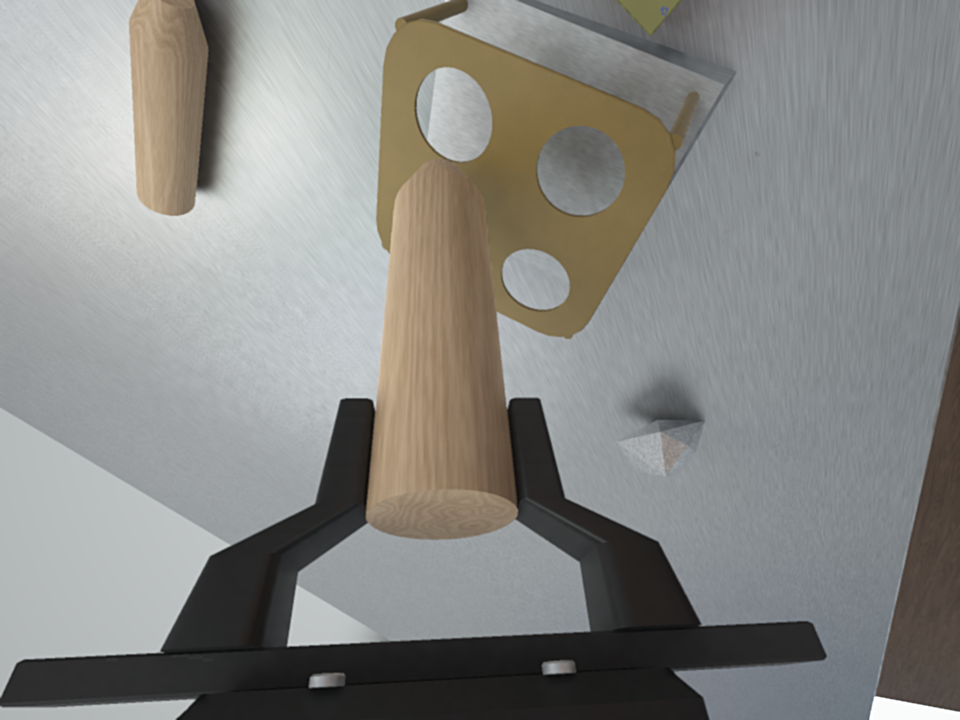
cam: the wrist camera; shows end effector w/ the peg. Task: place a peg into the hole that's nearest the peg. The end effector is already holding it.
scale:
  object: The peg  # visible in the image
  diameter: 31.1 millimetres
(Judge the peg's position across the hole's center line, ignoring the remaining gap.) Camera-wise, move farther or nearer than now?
Nearer

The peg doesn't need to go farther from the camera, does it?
No, it doesn't.

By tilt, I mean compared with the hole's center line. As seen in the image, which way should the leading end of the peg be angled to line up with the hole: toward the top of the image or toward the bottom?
bottom

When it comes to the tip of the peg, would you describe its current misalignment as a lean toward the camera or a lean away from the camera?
Away

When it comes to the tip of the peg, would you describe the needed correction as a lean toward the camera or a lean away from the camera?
Toward

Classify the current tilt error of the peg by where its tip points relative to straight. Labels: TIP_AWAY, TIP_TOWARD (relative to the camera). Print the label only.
TIP_AWAY

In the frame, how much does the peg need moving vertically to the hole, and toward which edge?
14.2 mm, toward the top edge

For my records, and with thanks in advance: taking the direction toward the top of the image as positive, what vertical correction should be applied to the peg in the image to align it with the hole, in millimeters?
+14.2 mm
